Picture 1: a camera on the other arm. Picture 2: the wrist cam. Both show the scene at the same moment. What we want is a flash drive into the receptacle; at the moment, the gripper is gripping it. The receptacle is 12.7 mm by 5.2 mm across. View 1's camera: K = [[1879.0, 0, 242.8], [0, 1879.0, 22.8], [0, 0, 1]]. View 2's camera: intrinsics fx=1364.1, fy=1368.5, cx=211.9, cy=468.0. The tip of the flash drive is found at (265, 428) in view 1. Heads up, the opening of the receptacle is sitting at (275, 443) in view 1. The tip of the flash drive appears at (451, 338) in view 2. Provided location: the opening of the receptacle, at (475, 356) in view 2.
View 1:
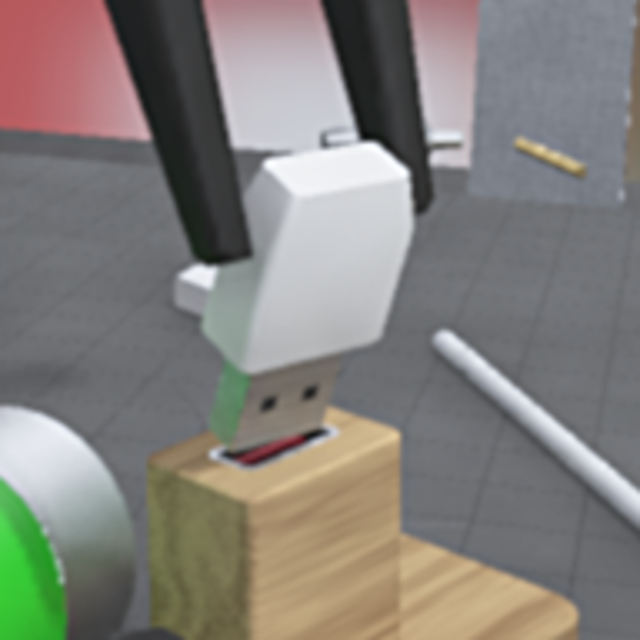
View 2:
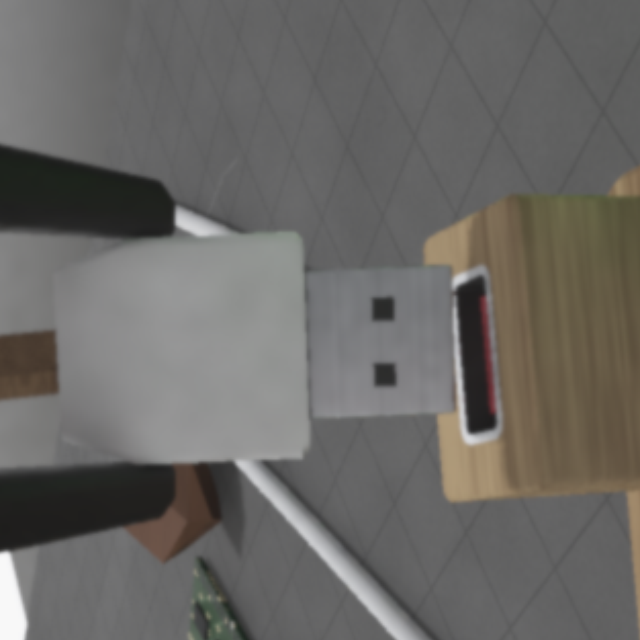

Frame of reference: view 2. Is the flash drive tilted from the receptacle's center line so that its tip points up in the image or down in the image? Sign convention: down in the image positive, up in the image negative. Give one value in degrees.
-1

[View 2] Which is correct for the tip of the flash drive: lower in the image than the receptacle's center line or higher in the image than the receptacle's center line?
Higher

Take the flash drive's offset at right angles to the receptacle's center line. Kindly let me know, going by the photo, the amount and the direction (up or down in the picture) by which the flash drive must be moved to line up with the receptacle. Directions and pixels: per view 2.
Down, 1.4 mm

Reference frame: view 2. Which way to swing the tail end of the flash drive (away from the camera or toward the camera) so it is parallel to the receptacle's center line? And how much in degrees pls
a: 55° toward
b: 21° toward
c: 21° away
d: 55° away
b

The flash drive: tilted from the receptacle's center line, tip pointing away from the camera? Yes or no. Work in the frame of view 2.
No

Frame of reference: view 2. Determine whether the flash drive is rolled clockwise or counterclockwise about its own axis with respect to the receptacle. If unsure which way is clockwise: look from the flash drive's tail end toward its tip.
Clockwise

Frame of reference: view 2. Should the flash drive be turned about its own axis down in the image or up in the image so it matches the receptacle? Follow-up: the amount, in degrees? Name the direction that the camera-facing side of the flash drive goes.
Up, 10°
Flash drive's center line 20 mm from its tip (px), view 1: (308, 271)
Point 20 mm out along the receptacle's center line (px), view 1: (272, 259)
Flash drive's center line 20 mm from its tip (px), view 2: (208, 349)
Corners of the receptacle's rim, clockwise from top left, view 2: (454, 286), (485, 272), (498, 429), (466, 436)
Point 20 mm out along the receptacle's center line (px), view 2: (248, 361)
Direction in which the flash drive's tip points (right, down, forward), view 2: [1.00, -0.04, -0.04]
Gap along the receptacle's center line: 2.1 mm
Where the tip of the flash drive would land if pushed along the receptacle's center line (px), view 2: (474, 338)
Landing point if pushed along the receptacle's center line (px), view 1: (265, 447)

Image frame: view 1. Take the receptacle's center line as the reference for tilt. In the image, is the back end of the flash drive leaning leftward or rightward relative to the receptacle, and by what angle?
Rightward, 13°

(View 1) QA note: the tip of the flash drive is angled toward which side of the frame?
Left
